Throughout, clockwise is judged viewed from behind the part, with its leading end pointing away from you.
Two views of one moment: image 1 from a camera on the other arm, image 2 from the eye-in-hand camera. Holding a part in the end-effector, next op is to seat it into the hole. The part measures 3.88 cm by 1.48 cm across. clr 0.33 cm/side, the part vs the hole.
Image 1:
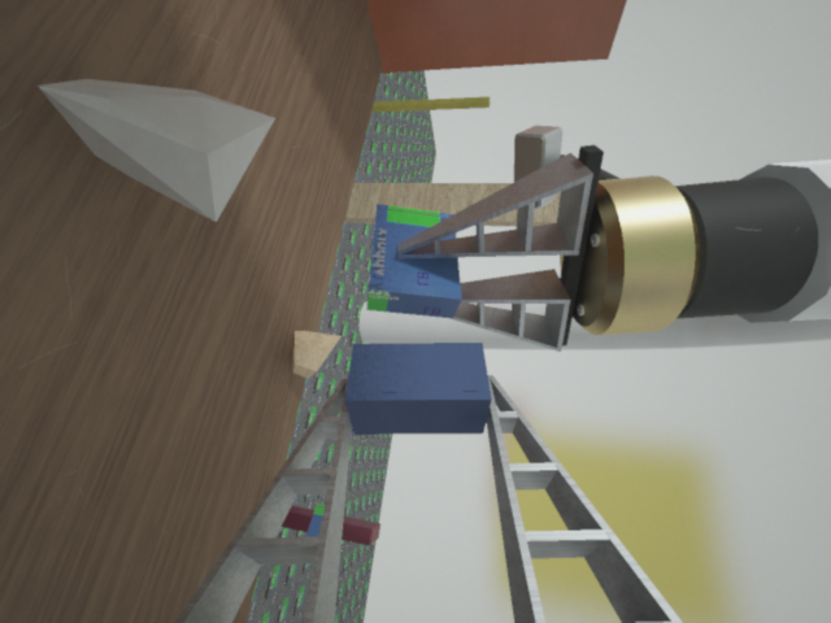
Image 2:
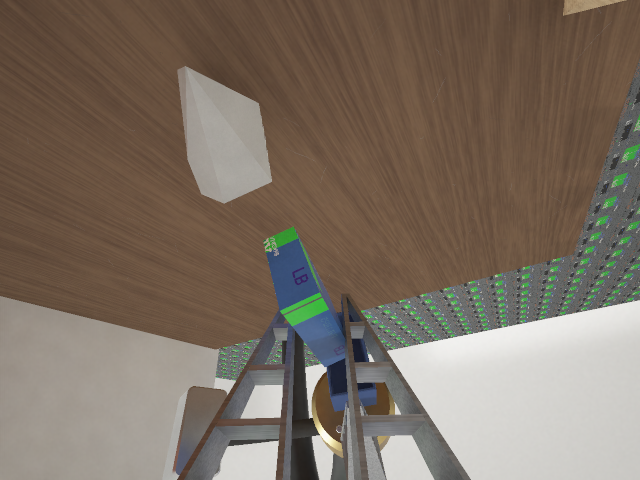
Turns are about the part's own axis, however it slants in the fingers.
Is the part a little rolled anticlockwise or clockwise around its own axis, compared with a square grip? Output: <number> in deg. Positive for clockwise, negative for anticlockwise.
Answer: -17
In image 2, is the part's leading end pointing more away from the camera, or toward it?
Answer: Away
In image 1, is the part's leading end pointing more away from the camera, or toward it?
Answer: Toward
